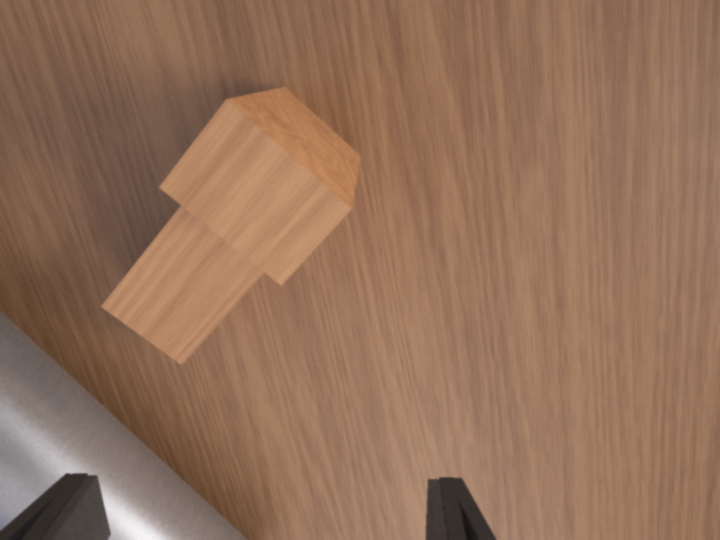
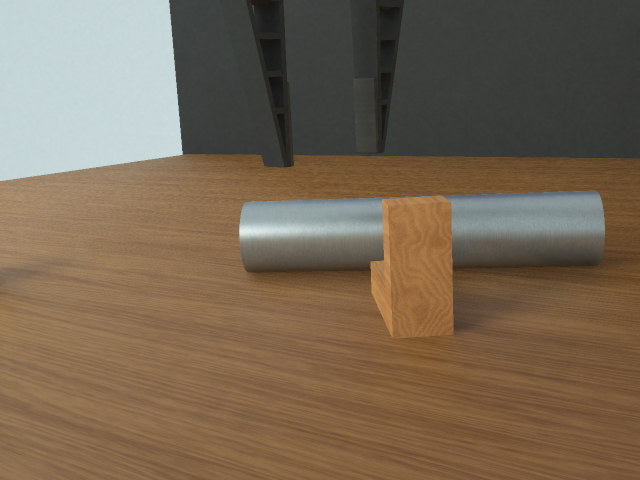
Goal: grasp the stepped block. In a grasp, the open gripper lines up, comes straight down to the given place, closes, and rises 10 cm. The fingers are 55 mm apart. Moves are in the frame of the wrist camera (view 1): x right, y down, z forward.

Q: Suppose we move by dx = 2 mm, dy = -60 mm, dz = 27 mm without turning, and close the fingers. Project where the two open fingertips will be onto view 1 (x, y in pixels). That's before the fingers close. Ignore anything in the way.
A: (171, 182) and (419, 181)

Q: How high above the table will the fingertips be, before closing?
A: 27 mm

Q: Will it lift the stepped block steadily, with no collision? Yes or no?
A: Yes

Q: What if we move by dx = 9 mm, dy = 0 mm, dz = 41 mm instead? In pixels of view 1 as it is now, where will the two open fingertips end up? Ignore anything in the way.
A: (220, 432) and (443, 434)

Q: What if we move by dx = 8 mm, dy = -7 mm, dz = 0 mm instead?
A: (151, 464) and (472, 467)

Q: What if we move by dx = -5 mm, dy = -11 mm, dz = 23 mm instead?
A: (131, 407) and (386, 409)

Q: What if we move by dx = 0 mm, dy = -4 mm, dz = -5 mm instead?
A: (89, 494) and (428, 498)

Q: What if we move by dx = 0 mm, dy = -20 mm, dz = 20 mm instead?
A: (150, 366) and (414, 367)

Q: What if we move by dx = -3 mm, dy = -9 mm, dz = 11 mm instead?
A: (117, 433) and (402, 435)
